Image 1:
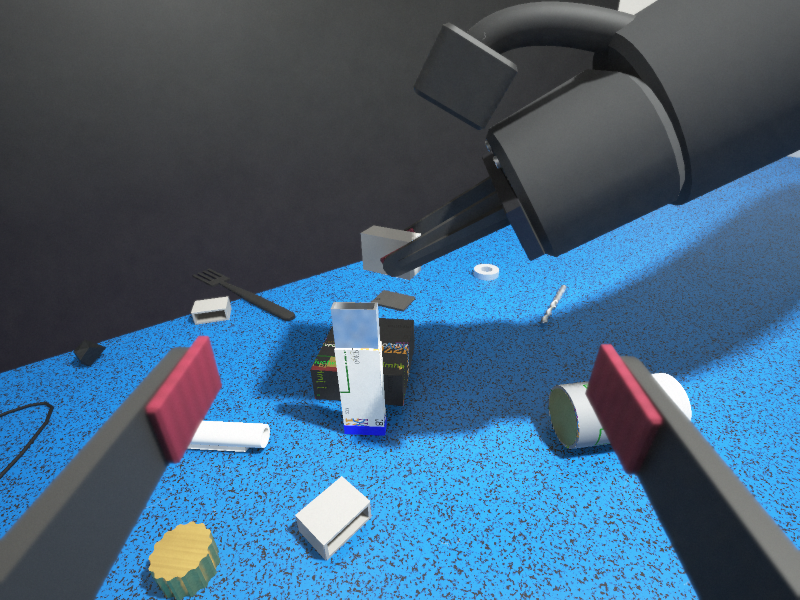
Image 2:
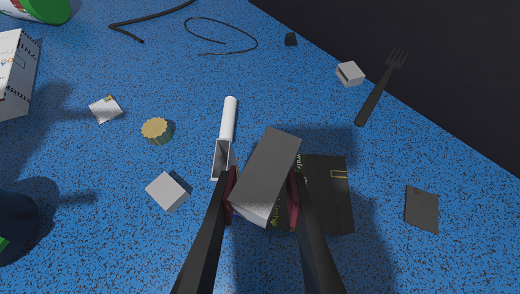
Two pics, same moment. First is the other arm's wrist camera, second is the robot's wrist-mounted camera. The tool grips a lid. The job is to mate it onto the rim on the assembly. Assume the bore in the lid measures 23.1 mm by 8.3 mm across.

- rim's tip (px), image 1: [354, 305]
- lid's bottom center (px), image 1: [391, 270]
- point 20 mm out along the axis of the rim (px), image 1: [350, 267]
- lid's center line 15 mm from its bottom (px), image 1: [390, 242]
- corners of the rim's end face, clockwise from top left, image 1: [333, 301], [377, 302], [375, 309], [330, 309]
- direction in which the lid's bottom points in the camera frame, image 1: [0.02, 0.87, 0.50]
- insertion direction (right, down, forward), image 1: [0.03, 0.87, 0.50]
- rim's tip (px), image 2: [221, 158]
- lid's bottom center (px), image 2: [265, 187]
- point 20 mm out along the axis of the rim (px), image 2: [211, 134]
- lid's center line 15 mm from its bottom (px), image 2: [267, 173]
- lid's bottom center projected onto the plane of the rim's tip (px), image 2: [265, 194]
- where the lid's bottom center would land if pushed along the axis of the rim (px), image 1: [392, 286]
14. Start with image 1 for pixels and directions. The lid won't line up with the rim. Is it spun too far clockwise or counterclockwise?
It's spun 24° too far clockwise.
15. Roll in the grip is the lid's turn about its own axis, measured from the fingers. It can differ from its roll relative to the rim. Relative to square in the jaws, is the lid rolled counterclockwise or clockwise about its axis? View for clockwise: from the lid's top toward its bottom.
clockwise
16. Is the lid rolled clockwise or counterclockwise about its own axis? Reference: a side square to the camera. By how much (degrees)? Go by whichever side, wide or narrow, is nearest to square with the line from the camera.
clockwise, 31°
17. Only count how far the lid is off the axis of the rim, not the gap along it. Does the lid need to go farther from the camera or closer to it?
Closer to the camera, by 17.4 mm.
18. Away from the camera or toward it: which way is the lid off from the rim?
away
